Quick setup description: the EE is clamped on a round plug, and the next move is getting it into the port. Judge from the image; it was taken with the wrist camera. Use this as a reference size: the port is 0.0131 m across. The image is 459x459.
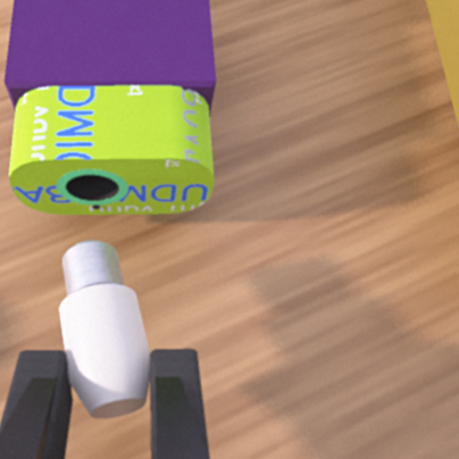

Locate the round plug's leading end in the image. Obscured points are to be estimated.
(88, 251)
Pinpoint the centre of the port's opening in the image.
(92, 188)
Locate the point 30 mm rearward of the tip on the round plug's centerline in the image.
(111, 375)
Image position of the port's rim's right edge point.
(119, 189)
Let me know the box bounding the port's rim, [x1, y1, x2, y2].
[65, 174, 119, 201]
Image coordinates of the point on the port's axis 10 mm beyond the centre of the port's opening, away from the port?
(91, 225)
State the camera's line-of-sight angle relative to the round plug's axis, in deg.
56 degrees
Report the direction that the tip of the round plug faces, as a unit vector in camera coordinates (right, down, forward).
[-0.22, -0.81, 0.54]
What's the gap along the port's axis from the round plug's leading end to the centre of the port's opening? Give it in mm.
17.0 mm
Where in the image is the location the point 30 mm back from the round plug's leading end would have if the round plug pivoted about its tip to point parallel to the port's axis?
(84, 385)
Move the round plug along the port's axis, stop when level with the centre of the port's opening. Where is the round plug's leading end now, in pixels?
(90, 186)
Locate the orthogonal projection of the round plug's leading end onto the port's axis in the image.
(90, 252)
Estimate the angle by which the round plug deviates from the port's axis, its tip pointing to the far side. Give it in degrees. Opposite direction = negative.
12
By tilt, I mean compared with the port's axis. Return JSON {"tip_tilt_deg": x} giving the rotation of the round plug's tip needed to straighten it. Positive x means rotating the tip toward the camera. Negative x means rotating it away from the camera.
{"tip_tilt_deg": 12}
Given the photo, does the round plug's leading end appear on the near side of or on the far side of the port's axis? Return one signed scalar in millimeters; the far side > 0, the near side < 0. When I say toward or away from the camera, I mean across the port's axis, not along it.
-0.8
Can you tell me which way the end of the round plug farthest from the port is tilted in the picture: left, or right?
Right
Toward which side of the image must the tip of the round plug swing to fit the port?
Right
